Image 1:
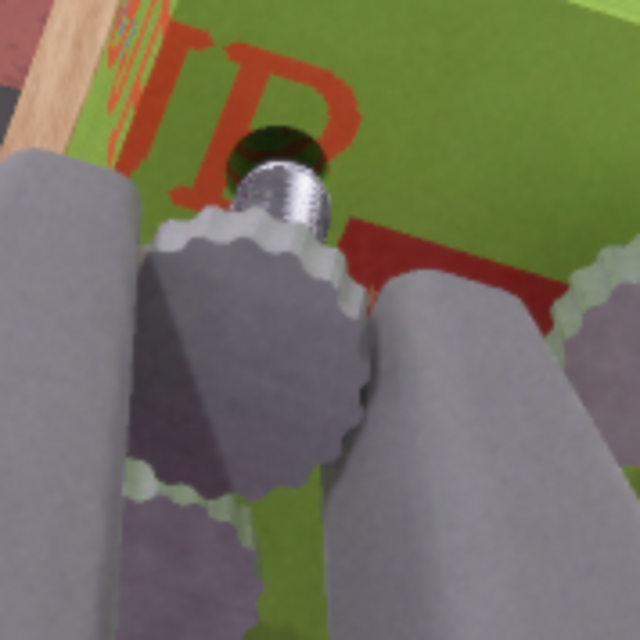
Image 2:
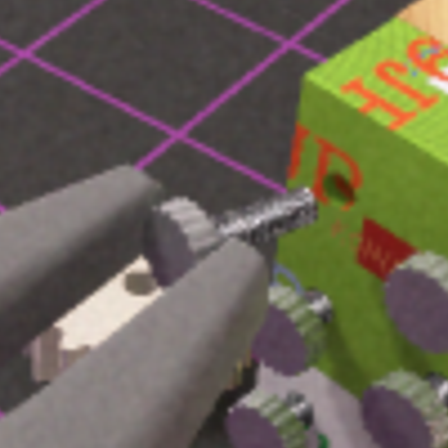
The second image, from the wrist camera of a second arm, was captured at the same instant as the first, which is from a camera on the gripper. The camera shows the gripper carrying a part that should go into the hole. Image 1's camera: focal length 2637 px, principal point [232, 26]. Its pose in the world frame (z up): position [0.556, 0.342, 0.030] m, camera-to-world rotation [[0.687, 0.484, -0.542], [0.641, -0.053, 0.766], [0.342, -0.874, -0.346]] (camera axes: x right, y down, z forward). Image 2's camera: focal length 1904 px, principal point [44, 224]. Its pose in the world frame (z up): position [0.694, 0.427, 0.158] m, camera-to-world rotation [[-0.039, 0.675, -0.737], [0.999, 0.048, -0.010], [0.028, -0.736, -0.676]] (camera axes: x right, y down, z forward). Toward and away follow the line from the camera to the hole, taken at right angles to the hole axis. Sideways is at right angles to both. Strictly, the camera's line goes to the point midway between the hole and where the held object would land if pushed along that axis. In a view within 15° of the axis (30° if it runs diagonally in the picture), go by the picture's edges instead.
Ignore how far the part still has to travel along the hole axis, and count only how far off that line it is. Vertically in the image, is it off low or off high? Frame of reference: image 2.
High

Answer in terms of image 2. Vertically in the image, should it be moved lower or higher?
Lower

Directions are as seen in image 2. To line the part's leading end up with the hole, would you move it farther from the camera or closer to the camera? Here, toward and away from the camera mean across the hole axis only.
Farther

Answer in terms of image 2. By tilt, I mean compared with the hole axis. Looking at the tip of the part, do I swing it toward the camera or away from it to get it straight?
Away

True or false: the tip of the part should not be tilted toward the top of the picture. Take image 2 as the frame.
False

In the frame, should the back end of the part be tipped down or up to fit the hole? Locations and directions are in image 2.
down
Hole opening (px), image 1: [277, 172]
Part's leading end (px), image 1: [283, 206]
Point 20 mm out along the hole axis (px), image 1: [298, 329]
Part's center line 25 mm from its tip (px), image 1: [228, 365]
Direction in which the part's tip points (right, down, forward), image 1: [0.13, -0.26, 0.96]
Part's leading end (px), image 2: [307, 204]
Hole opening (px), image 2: [338, 190]
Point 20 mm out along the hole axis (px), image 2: [251, 250]
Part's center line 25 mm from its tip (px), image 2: [171, 253]
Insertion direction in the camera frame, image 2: [0.73, -0.45, 0.52]
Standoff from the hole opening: 7 mm
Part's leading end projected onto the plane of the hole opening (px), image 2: [337, 184]
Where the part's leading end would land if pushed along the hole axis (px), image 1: [276, 156]
